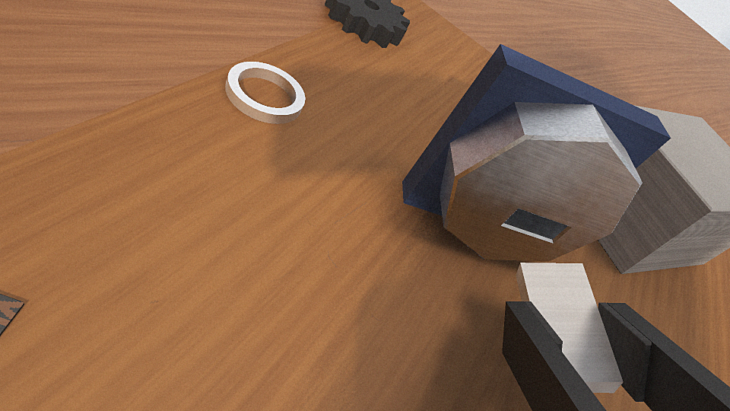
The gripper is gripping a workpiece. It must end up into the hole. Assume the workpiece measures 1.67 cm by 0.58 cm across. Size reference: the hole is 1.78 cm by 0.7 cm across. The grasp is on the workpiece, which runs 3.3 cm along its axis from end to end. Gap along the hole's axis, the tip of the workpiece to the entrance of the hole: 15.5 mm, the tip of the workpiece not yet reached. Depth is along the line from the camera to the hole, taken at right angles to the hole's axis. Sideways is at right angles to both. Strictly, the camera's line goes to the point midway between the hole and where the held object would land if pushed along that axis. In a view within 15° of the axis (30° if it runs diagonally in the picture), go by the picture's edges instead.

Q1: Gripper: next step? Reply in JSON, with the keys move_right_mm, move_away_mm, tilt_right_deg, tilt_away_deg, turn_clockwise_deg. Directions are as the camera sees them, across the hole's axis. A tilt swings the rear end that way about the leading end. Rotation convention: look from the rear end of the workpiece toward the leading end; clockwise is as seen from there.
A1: {"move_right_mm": 0.0, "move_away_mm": 0.0, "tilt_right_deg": 0, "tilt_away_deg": 0, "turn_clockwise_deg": 24}
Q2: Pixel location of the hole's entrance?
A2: (536, 226)
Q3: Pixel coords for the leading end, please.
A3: (548, 269)
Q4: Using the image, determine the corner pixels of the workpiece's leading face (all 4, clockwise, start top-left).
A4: (520, 262), (582, 263), (575, 276), (515, 275)
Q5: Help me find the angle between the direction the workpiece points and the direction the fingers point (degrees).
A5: 35°
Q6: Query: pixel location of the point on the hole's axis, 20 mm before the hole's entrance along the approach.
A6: (552, 283)
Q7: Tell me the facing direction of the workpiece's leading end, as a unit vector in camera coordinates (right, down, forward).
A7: [0.01, -0.73, 0.68]
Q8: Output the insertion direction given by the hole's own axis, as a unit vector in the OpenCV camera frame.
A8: [0.01, -0.73, 0.68]
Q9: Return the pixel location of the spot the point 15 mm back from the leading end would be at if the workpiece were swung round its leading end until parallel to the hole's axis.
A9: (562, 317)
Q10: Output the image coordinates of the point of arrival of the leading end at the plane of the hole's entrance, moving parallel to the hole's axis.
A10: (536, 226)
